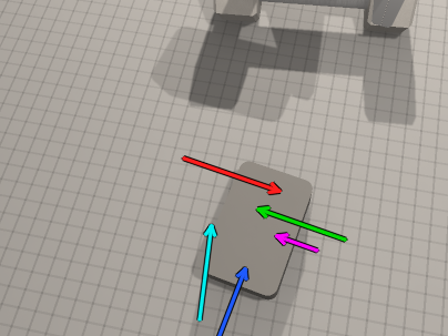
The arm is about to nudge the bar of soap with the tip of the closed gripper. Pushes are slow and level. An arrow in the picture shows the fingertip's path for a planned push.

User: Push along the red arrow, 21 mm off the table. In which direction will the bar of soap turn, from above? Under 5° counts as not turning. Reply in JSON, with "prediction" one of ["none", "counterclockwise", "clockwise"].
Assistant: {"prediction": "clockwise"}

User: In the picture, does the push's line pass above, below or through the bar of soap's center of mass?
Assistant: Above it

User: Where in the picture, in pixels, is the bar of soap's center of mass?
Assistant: (258, 229)
